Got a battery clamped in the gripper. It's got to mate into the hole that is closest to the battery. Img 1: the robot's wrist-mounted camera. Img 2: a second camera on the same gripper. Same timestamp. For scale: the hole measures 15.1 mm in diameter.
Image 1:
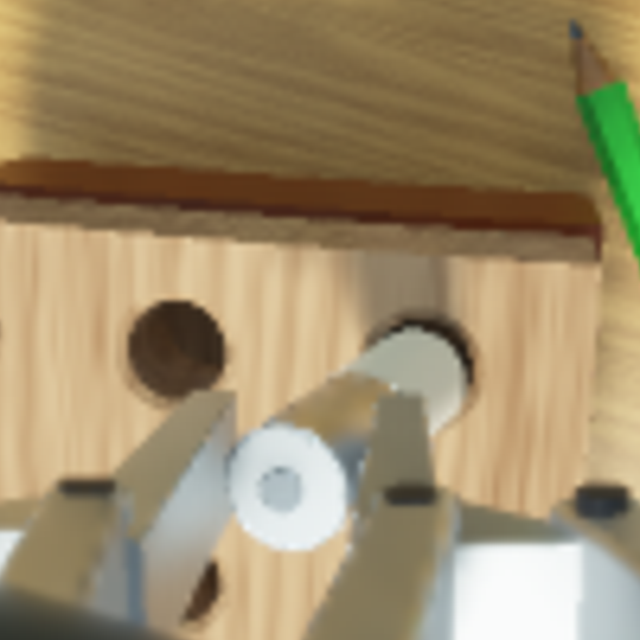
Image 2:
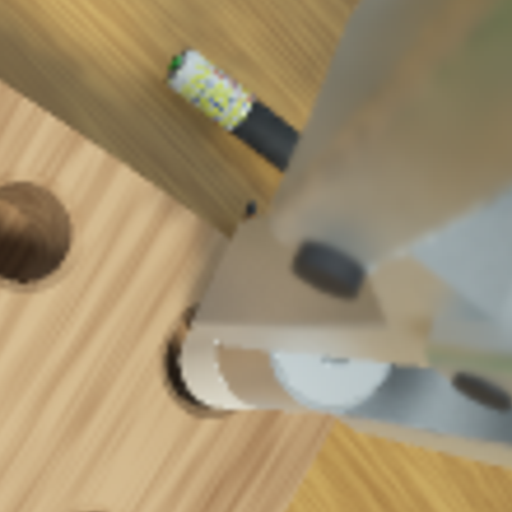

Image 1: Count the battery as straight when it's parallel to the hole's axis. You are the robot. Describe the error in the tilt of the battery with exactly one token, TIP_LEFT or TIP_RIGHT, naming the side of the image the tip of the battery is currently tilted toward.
TIP_RIGHT
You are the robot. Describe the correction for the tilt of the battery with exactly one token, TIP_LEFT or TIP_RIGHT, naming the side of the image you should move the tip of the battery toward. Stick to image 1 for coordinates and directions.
TIP_LEFT
